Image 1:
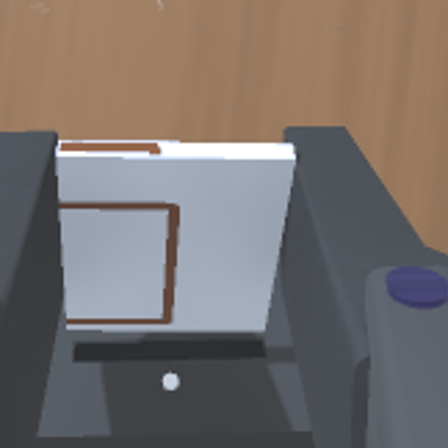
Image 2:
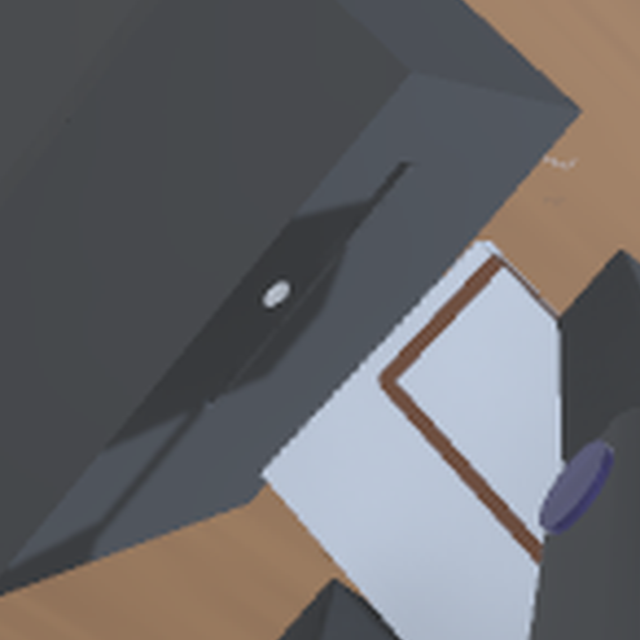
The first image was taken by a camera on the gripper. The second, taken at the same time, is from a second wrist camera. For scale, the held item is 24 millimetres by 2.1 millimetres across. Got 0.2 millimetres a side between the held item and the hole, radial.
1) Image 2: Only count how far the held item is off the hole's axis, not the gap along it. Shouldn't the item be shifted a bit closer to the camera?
No
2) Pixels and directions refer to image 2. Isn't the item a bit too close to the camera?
Yes
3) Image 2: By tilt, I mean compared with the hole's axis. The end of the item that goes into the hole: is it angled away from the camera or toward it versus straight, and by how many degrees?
Toward the camera, 2°
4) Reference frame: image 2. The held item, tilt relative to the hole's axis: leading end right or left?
Right
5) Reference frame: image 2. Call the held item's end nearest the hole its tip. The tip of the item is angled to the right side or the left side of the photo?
It is angled to the right side.
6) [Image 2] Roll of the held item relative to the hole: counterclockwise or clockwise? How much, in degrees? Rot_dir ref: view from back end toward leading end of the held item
0°
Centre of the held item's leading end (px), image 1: (166, 323)
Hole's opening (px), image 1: (170, 349)
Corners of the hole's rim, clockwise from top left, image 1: (75, 341), (264, 337), (266, 356), (74, 360)
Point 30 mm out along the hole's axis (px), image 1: (167, 206)
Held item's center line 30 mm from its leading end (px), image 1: (176, 161)
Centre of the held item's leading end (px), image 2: (372, 356)
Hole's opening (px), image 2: (305, 288)
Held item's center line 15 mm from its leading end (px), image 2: (512, 513)
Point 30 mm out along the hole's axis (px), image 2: (592, 589)
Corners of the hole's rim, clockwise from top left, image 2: (399, 165), (414, 166), (215, 405), (197, 409)
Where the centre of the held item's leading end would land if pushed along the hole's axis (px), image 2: (303, 285)
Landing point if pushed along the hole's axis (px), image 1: (166, 354)
